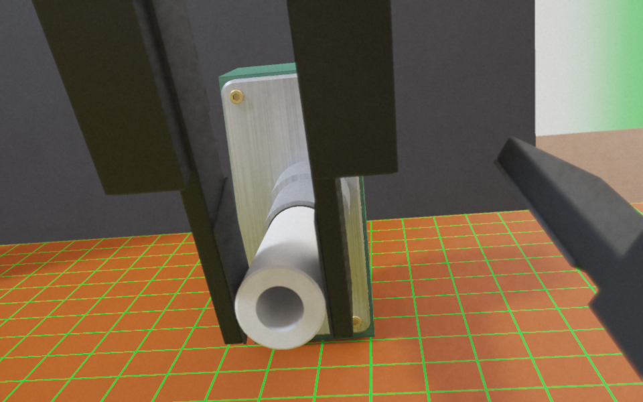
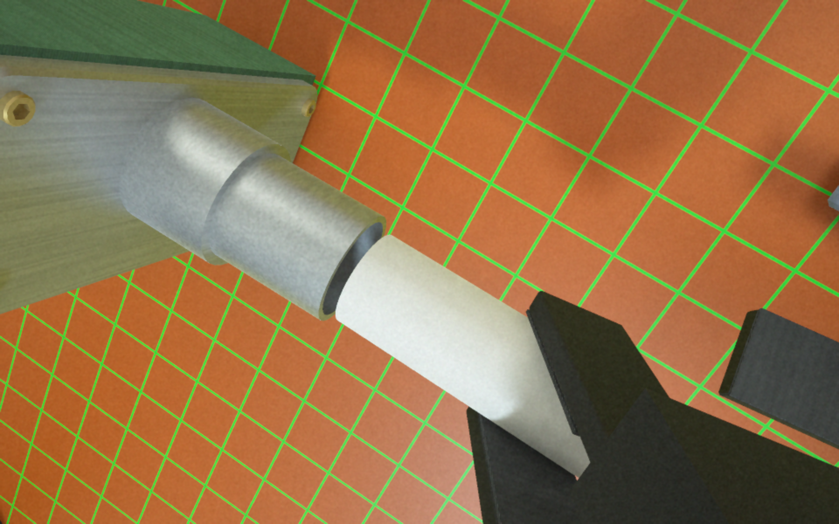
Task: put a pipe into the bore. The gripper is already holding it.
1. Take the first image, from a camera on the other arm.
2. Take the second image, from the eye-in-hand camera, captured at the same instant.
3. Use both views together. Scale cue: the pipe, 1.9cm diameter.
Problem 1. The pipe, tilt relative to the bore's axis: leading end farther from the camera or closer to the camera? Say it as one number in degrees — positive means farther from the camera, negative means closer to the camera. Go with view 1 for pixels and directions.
3
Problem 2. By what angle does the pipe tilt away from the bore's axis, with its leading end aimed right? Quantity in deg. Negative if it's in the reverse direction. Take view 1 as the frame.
1
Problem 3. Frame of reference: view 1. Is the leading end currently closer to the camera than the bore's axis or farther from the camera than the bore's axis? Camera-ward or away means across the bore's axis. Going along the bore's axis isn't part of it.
closer
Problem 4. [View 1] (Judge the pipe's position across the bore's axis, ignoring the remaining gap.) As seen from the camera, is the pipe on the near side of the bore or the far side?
near
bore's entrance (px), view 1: [301, 238]
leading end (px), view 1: [300, 239]
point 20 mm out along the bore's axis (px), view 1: [295, 264]
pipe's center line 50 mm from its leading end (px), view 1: [280, 306]
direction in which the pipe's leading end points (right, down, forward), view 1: [0.06, -0.23, 0.97]
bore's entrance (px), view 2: [353, 268]
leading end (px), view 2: [365, 278]
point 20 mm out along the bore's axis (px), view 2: [443, 322]
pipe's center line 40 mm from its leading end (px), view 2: [552, 395]
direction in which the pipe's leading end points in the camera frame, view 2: [-0.83, -0.51, 0.21]
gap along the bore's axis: 3 mm
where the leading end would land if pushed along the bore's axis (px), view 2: [351, 269]
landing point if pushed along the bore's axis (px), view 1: [301, 235]
